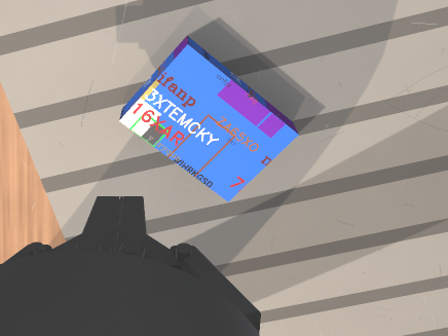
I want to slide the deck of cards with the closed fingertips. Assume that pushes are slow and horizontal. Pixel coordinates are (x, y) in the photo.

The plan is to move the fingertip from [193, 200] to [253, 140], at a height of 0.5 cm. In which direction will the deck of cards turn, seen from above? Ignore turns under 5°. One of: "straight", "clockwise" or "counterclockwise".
counterclockwise
